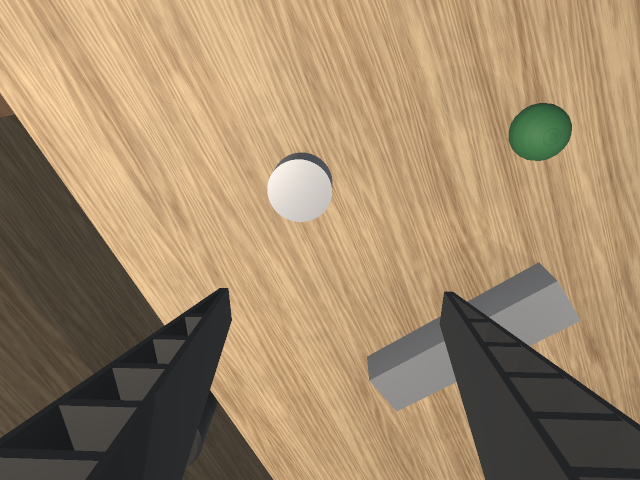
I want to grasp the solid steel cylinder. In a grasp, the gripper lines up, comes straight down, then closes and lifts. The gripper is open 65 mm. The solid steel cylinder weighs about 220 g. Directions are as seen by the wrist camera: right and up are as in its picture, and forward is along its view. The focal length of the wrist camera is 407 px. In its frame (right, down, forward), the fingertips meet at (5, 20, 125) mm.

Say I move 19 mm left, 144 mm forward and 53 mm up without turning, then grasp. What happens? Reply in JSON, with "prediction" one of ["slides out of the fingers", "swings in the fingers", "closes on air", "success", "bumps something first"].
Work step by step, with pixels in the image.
Open fingertips: (248, 190) and (346, 191)
Their height above the table: 14 mm
Way in: clear.
The fingers overlap it by 7 mm from their tips.
Width at the pads: 41 mm
Once gripped, the pads press on it head-on.
Weight: about 220 g
Center of mass: (300, 187), 2 mm horizontally from the middle of where it's gripped
The pads can hold that.
Answer: {"prediction": "success"}
